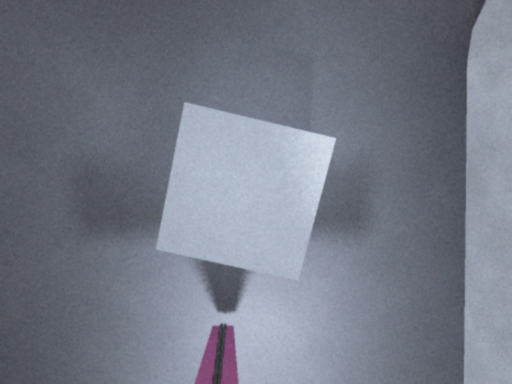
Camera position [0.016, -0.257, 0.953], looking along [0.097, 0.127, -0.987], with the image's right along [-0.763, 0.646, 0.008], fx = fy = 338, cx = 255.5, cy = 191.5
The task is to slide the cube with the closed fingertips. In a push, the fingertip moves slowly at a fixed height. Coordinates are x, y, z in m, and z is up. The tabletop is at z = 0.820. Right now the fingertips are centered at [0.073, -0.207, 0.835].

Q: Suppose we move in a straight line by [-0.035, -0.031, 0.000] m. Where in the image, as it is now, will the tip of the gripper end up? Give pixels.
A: [239, 219]

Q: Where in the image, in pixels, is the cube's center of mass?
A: [245, 184]

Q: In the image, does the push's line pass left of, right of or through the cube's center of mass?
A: Through it

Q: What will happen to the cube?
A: It slides along with almost no turn.
